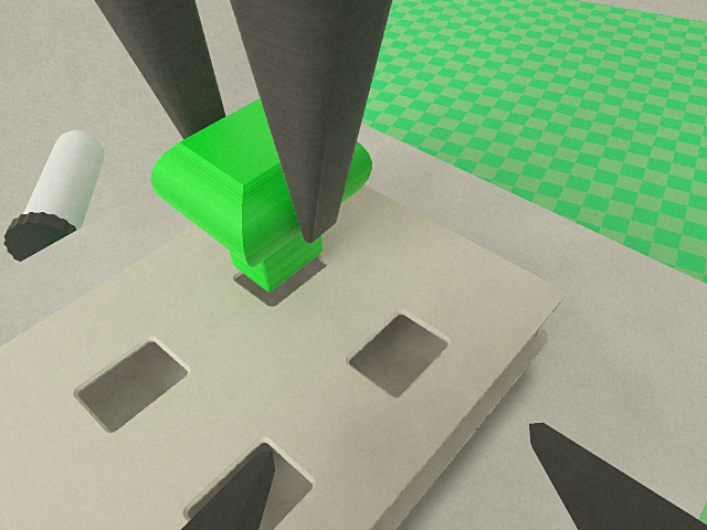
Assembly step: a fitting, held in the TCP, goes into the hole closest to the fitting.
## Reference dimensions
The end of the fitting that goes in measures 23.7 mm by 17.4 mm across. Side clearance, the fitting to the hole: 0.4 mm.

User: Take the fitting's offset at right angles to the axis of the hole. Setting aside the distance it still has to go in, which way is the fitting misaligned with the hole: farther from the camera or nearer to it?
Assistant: Farther

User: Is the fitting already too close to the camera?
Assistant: No

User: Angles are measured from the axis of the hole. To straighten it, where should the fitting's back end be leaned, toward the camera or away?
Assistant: It should be leaned away from the camera.
